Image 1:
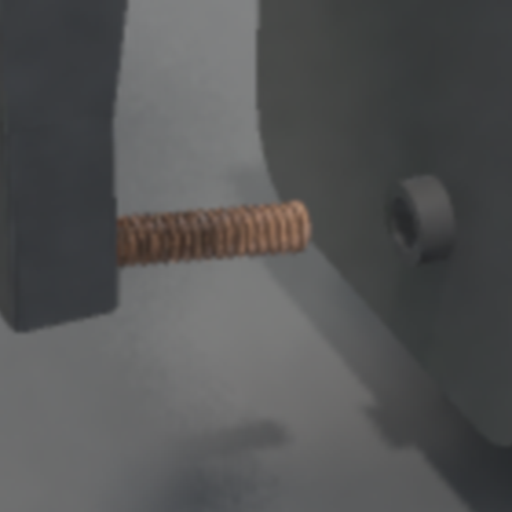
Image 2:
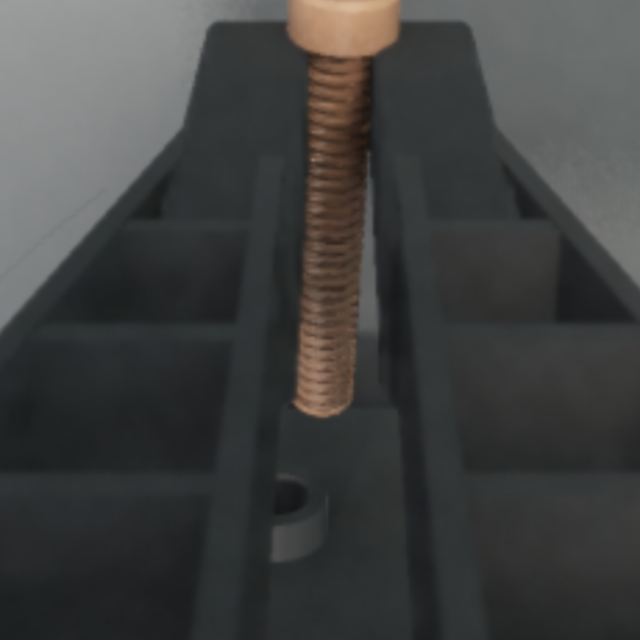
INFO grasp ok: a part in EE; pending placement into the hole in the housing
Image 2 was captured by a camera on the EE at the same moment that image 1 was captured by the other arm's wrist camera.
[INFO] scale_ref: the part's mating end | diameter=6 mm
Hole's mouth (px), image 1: (403, 224)
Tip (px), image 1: (300, 227)
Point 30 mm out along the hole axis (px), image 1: (158, 281)
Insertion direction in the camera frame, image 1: [0.92, -0.25, 0.30]
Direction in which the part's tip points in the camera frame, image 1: [0.94, -0.12, 0.33]
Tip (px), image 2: (321, 397)
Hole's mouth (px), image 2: (278, 494)
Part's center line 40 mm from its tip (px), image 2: (343, 16)
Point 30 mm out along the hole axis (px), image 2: (274, 214)
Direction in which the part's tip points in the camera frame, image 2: [-0.05, 0.89, 0.44]
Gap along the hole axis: 11 mm
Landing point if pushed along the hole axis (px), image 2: (321, 493)
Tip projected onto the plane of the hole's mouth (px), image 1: (387, 207)
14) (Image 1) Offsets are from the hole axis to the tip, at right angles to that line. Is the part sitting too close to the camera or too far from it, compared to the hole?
Too far
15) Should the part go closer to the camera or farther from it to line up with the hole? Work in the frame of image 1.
Closer
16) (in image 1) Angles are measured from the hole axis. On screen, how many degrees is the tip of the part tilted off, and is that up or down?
7.6°, down
